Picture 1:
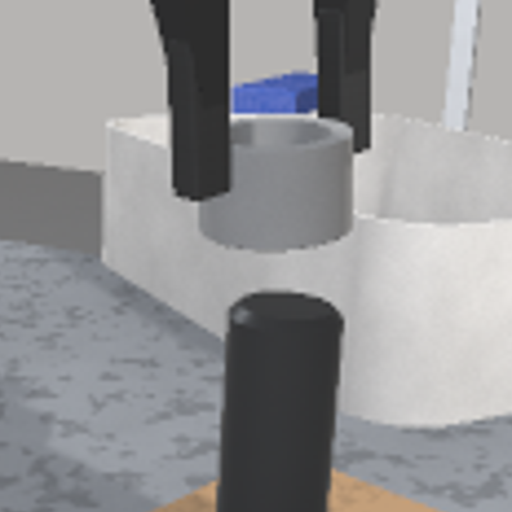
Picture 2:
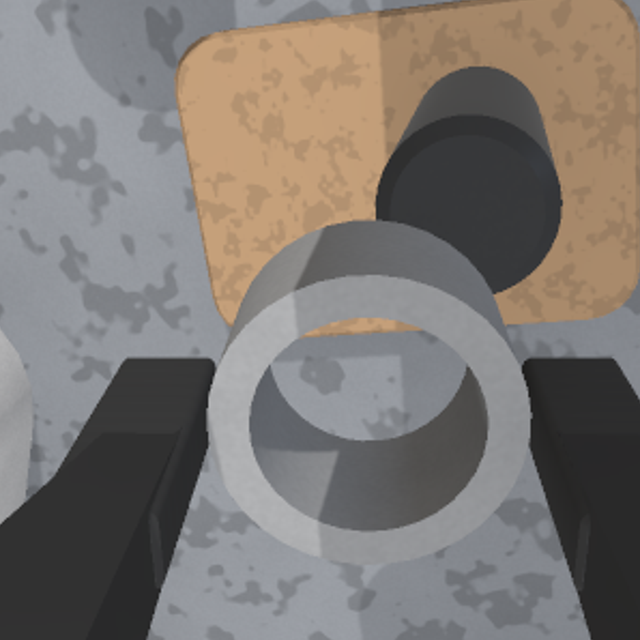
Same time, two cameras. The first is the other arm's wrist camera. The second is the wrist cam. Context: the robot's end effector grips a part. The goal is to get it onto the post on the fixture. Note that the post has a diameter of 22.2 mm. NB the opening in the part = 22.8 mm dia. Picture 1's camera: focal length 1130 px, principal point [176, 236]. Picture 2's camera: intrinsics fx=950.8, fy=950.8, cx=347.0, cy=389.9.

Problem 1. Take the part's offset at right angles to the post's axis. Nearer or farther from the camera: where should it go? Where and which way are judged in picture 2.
nearer

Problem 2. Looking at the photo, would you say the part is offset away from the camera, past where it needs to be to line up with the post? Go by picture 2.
Yes

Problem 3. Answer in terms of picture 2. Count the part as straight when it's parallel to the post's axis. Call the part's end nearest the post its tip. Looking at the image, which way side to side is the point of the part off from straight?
Left

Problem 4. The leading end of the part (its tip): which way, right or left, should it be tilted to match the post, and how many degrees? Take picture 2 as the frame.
Right, 7°
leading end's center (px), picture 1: [275, 226]
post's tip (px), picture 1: [286, 304]
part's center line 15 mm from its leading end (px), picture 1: [274, 154]
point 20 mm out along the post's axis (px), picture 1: [293, 202]
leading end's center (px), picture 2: [368, 352]
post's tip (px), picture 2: [466, 214]
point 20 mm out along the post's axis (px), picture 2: [460, 263]
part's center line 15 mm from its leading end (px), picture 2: [368, 409]
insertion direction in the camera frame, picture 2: [0.14, -0.41, 0.90]
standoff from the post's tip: 11.3 mm
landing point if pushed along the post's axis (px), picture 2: [379, 318]
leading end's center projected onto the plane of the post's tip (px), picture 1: [272, 280]
